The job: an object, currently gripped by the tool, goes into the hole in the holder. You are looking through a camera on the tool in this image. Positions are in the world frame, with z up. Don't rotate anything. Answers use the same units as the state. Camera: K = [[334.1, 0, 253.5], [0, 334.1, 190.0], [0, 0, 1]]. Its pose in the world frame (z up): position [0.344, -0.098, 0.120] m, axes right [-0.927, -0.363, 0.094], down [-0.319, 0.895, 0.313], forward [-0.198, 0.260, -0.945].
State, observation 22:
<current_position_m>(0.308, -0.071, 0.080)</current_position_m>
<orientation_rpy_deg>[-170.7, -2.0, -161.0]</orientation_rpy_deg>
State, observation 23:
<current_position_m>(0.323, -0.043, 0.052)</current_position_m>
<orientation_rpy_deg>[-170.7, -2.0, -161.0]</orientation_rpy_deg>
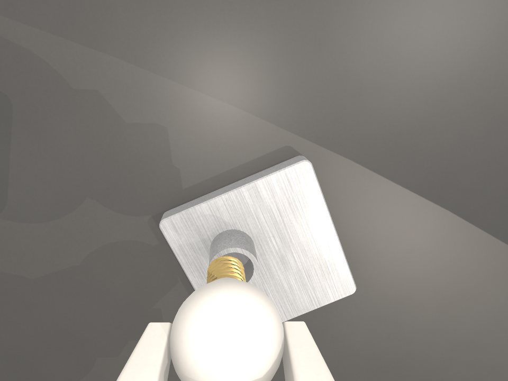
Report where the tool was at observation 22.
(0.308, -0.071, 0.080)
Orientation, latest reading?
[-170.7, -2.0, -161.0]
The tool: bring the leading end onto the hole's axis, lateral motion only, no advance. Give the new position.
(0.320, -0.042, 0.052)
